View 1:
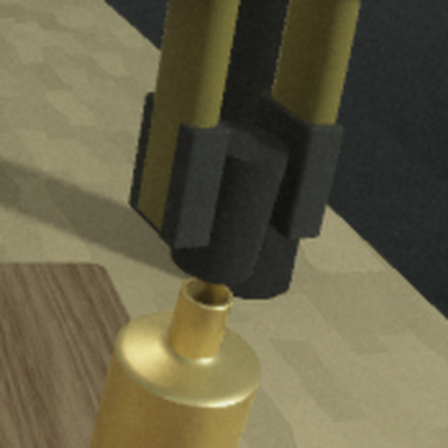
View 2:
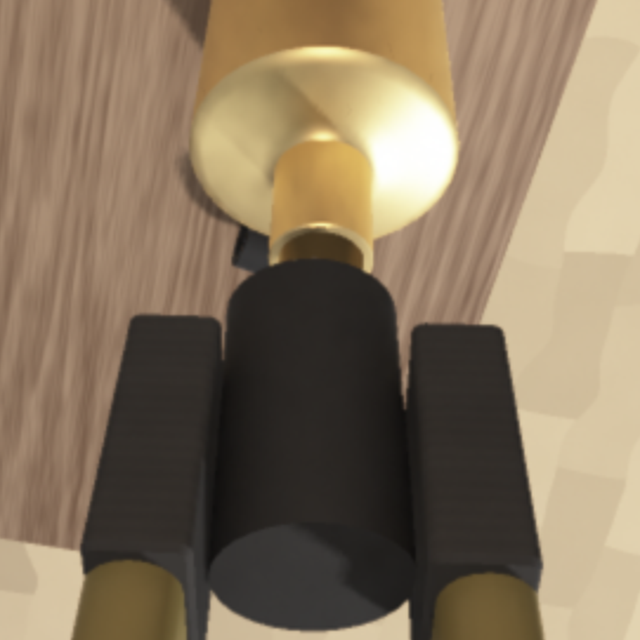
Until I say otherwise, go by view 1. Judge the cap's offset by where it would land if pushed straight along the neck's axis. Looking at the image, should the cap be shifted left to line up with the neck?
No
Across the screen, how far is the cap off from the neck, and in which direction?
1.0 mm to the left
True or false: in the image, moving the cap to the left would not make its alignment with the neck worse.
False
